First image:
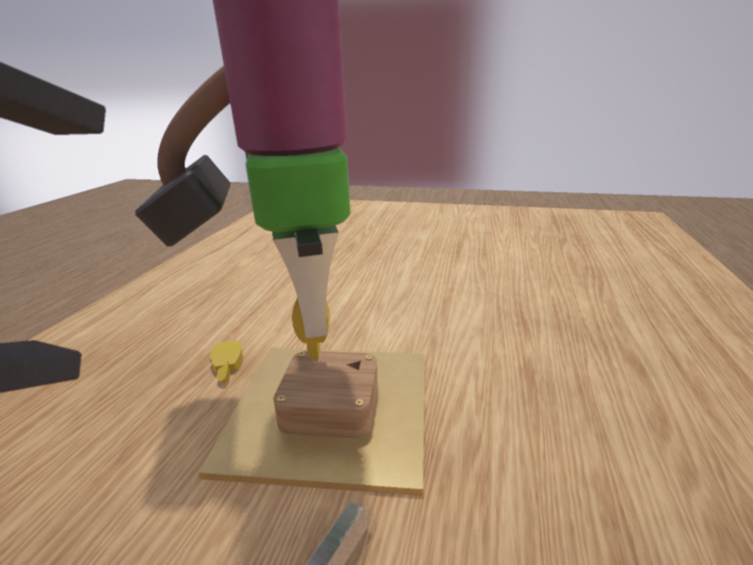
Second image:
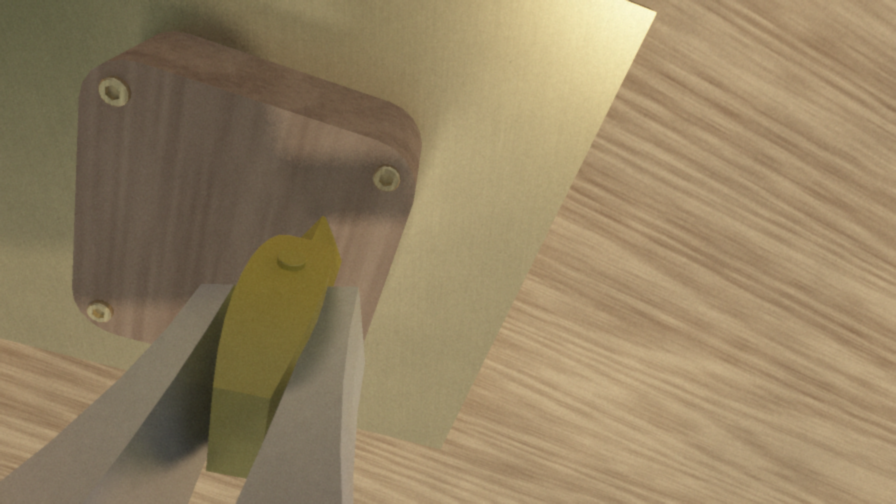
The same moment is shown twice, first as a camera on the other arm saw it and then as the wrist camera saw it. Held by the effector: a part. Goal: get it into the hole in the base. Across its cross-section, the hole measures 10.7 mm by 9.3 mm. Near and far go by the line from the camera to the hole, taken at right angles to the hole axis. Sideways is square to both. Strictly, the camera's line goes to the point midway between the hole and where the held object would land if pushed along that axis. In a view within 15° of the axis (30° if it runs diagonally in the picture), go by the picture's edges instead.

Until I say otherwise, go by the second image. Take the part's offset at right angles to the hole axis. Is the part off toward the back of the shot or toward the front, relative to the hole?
Toward the front
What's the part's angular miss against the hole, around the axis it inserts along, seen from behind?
4 degrees counterclockwise
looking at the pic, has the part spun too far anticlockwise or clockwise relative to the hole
anticlockwise
